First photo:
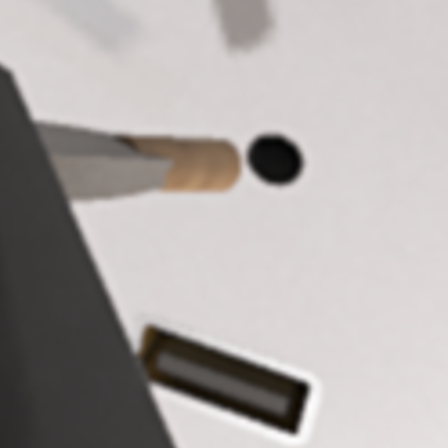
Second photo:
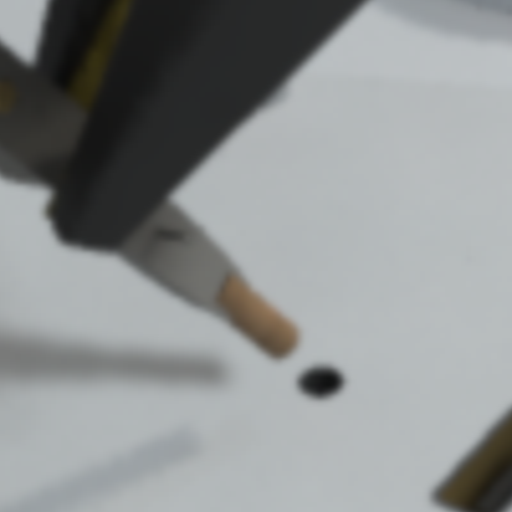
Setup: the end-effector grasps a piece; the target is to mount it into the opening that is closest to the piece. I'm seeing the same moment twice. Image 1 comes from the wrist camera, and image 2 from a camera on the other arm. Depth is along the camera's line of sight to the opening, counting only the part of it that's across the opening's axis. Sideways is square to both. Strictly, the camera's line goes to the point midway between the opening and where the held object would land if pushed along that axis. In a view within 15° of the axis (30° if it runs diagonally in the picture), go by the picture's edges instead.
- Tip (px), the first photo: (221, 165)
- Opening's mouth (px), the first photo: (274, 159)
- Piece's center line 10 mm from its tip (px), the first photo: (121, 162)
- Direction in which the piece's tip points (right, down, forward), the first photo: [0.75, 0.03, 0.66]
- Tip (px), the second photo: (283, 342)
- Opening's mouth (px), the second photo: (320, 382)
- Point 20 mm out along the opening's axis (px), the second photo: (303, 205)
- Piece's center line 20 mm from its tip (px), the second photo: (142, 226)
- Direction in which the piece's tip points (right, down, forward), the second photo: [0.63, 0.48, 0.61]
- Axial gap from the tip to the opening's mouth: 5.7 mm
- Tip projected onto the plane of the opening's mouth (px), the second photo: (289, 391)
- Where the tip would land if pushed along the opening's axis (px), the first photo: (246, 127)
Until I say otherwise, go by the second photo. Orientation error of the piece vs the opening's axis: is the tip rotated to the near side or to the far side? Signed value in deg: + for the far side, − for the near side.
+10
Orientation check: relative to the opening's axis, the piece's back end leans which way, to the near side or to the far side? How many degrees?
10° to the near side
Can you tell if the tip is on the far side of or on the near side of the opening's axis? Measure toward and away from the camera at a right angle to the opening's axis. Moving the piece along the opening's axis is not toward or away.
Near side
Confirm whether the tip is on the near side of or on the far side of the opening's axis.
Near side
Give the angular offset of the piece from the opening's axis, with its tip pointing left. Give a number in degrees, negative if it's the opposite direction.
-31
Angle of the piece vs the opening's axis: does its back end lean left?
Yes
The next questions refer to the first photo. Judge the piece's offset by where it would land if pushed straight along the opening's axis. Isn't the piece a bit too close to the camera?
Yes
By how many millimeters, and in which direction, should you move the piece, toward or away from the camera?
0.9 mm away from the camera
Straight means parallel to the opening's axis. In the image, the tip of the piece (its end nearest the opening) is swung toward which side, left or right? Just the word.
right
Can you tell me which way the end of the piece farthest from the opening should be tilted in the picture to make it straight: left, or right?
Right
